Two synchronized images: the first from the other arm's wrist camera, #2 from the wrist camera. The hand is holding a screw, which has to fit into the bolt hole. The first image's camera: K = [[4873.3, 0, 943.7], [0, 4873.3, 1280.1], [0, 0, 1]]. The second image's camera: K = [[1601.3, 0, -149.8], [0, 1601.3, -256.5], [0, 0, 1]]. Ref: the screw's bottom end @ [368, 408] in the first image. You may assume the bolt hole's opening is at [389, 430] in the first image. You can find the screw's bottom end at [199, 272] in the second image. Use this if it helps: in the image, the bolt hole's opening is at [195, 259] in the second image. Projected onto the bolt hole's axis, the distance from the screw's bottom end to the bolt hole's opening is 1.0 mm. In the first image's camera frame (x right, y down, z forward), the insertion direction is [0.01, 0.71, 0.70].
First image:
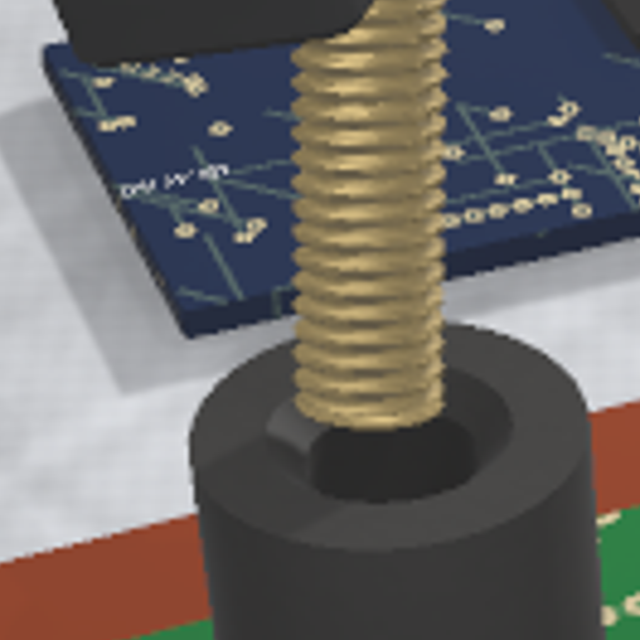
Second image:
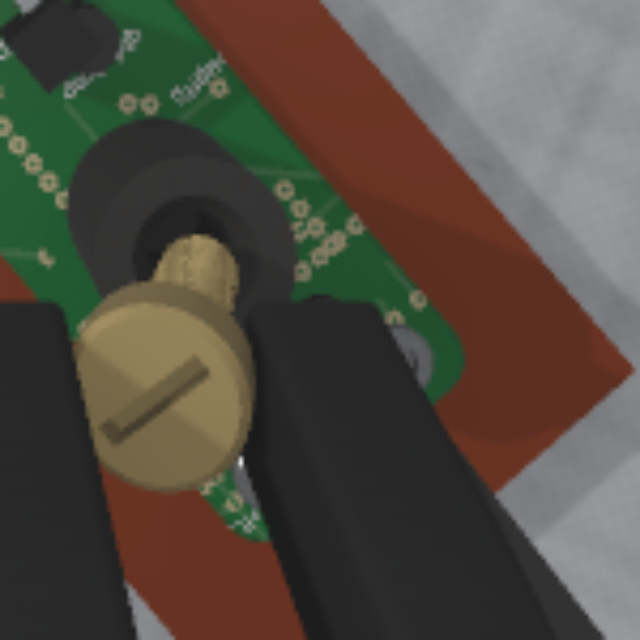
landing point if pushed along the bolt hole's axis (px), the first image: [371, 429]
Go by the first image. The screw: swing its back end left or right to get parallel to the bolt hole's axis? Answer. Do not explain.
left
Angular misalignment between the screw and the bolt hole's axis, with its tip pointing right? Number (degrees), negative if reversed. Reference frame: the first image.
-6
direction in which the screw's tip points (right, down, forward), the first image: [-0.05, 0.89, 0.45]
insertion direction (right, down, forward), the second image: [0.00, 0.05, 1.00]
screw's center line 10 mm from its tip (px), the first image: [368, 154]
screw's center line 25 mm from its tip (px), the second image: [158, 391]
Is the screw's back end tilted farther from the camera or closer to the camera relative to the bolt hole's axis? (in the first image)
farther
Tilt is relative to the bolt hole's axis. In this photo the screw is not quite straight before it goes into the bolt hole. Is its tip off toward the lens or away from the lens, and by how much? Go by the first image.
Toward the lens, 17°
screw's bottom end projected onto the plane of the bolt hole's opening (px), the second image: [196, 268]
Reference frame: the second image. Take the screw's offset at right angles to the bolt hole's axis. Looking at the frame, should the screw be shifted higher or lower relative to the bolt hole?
Higher
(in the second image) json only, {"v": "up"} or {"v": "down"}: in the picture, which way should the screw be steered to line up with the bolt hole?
{"v": "up"}
